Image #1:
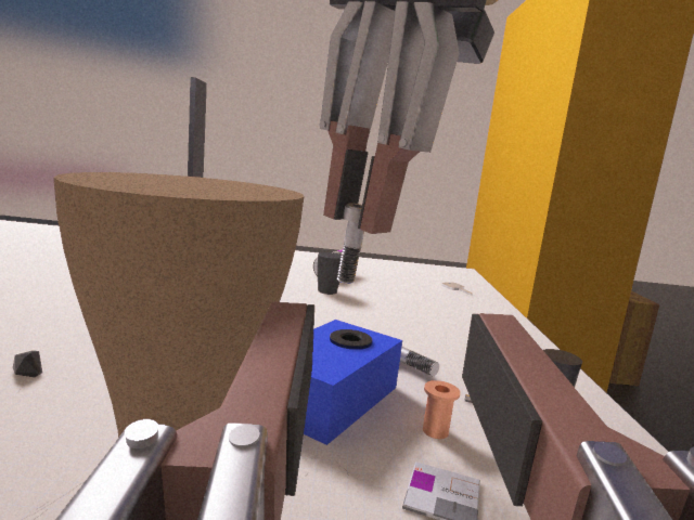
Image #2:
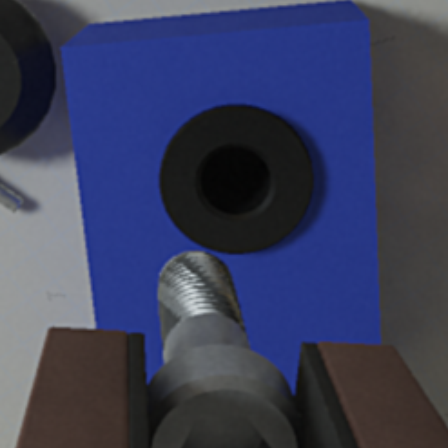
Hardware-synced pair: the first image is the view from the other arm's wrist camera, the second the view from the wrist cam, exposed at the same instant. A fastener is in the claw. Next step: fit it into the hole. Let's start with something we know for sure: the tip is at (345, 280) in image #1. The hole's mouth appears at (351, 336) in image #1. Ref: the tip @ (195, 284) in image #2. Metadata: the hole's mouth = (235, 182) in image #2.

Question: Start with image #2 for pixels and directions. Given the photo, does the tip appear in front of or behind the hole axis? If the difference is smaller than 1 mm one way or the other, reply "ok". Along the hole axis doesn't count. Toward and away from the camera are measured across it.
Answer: Behind

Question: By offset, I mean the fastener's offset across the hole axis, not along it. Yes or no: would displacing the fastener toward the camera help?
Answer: Yes

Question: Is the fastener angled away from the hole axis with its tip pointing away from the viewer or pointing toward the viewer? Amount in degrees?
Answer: Toward, 1°
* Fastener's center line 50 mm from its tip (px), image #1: (360, 206)
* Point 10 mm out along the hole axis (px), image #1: (352, 323)
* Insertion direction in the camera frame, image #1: [-0.10, 0.97, 0.22]
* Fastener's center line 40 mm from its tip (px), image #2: (216, 409)
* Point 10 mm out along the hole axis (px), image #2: (234, 197)
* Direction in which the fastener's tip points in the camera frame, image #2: [0.00, -0.33, 0.95]
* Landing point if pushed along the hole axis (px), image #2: (205, 210)
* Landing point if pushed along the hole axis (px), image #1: (339, 336)

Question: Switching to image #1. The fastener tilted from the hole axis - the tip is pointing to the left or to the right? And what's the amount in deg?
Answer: Left, 5°
